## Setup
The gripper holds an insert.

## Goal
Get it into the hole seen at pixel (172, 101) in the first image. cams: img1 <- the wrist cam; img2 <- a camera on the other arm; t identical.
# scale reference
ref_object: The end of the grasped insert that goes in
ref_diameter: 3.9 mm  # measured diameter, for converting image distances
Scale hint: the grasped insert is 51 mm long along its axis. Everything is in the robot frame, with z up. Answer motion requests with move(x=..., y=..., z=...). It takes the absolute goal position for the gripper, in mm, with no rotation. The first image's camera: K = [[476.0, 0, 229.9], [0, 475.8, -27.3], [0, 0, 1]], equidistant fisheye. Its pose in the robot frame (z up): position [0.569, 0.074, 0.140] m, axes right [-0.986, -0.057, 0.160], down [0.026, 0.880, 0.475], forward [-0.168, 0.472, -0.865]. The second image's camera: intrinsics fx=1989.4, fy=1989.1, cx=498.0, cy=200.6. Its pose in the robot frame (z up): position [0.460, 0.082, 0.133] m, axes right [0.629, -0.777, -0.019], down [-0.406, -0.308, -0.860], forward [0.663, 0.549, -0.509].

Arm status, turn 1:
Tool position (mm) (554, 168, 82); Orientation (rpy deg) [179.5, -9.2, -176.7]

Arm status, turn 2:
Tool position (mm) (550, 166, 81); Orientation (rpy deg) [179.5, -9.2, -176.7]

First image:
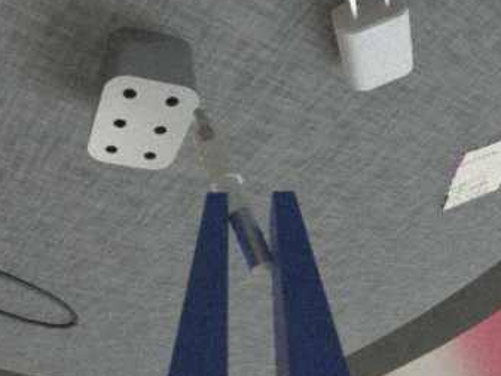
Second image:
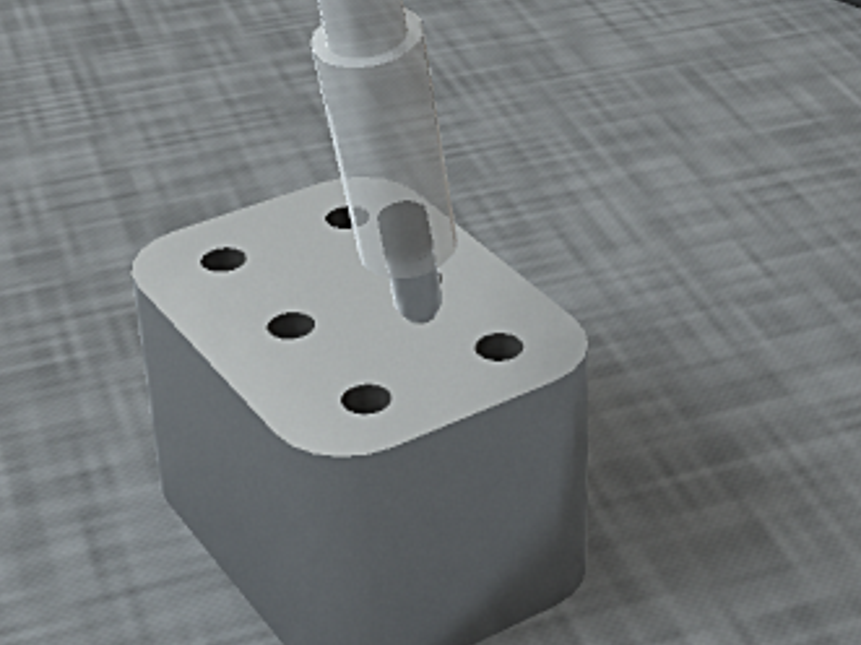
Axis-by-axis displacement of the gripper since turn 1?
(-4, -2, -1)
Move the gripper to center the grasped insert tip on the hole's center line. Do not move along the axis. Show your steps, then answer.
Now at (550, 166, 81)
Move by (6, 13, 0)
x: 550 + 6 = 556
y: 166 + 13 = 179
z: 81 + 0 = 81
=> move(x=556, y=179, z=81)
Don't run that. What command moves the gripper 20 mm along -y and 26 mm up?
move(x=550, y=146, z=107)
